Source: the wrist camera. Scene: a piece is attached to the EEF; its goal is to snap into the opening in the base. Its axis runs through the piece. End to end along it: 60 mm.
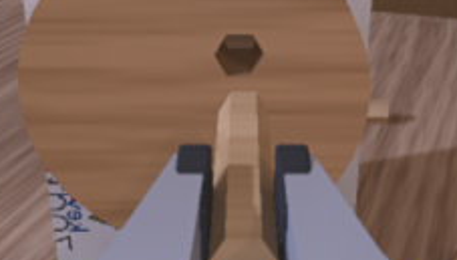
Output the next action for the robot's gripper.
Move the piece 1.1 mm left and 4.1 mm towards the camera. Then slide it straight in.
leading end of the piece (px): (243, 111)
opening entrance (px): (239, 55)
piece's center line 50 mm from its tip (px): (243, 229)
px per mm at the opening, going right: 3.9
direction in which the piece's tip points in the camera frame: [0.00, -0.46, 0.89]
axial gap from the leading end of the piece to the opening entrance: 26.9 mm
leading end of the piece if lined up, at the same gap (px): (239, 94)
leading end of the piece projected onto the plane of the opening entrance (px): (243, 70)
